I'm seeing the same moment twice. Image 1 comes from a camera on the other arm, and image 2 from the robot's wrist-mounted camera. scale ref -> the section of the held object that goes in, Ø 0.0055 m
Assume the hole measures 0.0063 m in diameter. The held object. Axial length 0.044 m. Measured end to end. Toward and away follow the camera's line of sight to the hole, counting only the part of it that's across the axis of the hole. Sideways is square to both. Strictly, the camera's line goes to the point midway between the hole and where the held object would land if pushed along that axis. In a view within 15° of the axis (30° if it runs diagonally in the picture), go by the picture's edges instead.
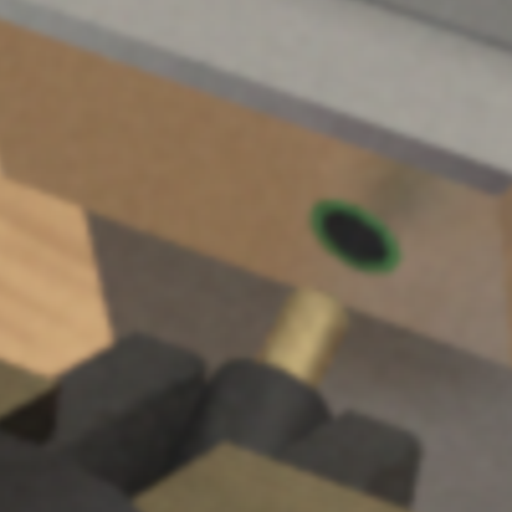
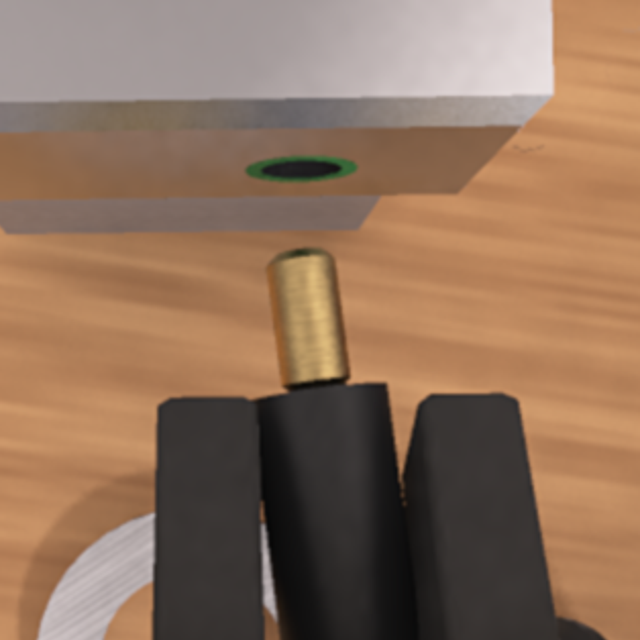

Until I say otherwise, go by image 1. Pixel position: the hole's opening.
(355, 237)
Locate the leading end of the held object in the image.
(321, 305)
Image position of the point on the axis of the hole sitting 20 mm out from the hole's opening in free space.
(239, 411)
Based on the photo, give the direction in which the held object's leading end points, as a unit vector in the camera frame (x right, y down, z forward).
[0.31, -0.79, 0.53]
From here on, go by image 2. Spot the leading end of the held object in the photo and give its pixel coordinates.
(299, 252)
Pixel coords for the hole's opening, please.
(301, 169)
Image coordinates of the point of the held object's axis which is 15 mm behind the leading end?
(324, 442)
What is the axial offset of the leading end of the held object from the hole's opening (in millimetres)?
6.1
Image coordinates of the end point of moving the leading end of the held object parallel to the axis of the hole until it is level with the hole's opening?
(298, 175)
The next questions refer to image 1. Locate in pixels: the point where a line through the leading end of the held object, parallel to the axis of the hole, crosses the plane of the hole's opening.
(356, 253)
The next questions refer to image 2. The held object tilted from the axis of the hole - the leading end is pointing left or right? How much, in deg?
7° left
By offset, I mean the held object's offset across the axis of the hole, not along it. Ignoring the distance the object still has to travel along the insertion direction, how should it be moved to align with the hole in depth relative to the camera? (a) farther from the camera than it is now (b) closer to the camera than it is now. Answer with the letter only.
b
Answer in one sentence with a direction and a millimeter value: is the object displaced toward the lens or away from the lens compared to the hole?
It is displaced 2.1 mm away from the lens.
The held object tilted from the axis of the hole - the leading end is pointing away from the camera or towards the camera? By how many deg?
0°
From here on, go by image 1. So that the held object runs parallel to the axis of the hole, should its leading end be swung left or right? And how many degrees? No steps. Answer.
6° right
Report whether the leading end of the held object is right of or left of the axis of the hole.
right
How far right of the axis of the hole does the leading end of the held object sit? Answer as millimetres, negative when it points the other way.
0.8
